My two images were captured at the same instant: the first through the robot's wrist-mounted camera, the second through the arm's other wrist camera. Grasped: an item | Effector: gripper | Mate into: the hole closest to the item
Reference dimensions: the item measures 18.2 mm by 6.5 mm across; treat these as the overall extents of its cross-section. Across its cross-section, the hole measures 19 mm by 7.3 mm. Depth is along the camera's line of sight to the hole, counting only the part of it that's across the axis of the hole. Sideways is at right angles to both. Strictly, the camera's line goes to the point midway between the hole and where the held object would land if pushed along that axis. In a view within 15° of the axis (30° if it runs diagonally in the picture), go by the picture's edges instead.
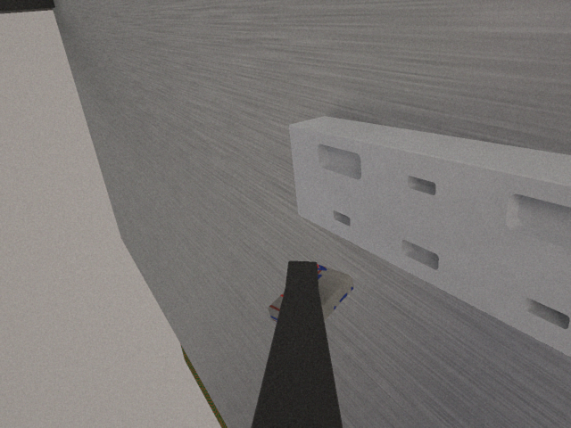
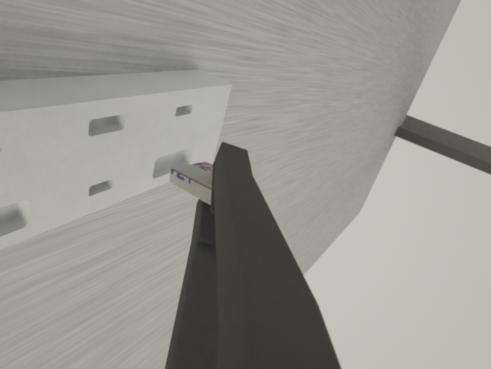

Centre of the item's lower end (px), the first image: (333, 275)
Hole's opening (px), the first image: (419, 254)
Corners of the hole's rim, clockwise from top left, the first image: (401, 238), (438, 255), (438, 271), (401, 253)
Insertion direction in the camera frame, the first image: [0.84, -0.30, 0.44]
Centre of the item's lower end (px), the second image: (188, 172)
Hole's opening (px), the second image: (107, 124)
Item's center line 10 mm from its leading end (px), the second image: (205, 180)
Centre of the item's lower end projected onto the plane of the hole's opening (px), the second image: (116, 132)
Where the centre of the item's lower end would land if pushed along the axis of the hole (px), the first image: (409, 240)

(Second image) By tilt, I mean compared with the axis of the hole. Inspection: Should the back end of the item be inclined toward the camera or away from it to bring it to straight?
The back end should be inclined 18° away from the camera.

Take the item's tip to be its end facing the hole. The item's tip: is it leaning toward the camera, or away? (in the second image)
away

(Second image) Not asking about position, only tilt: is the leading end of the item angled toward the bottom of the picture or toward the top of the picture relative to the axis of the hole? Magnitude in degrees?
Down, 2 deg

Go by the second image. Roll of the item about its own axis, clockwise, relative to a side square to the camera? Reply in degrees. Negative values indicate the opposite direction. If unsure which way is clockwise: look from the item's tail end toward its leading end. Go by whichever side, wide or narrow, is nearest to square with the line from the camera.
-29

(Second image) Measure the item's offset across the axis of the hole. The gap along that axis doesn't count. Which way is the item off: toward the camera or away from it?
Away from the camera, 7.0 mm.

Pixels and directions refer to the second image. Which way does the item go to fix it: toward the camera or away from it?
Toward the camera, 7.0 mm.

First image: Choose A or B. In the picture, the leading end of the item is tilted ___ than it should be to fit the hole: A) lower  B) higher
B

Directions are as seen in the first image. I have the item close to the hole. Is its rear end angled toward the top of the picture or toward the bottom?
Bottom
